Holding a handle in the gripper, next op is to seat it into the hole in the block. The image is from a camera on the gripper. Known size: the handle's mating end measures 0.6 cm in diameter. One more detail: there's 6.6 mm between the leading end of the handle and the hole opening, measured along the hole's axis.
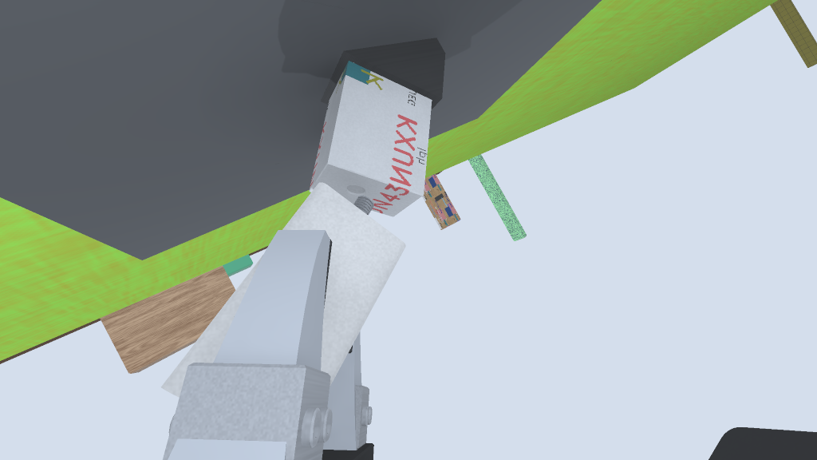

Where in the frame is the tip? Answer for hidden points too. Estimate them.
(366, 201)

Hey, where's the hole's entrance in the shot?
(355, 190)

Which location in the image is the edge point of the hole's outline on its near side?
(356, 186)

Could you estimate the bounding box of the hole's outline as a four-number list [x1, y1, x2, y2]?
[346, 185, 365, 194]

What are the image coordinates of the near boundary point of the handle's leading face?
(367, 196)

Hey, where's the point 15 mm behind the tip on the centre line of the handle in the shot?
(343, 236)

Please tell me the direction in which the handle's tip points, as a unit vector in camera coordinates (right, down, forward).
[0.41, -0.75, 0.52]

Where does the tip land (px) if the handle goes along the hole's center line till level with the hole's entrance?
(369, 183)

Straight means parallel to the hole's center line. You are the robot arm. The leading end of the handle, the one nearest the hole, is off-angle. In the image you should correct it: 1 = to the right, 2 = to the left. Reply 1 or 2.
2

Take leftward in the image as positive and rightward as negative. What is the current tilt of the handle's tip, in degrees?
-21°

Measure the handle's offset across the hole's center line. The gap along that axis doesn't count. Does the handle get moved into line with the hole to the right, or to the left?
left

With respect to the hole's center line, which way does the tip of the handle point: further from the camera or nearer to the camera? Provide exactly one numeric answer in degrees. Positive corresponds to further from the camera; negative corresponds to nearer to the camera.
9

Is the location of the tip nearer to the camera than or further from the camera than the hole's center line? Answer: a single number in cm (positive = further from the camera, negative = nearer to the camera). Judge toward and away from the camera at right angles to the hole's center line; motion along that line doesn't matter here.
-0.7

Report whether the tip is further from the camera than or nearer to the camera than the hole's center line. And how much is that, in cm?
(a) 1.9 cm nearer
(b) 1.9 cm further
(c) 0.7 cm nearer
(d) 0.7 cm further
c
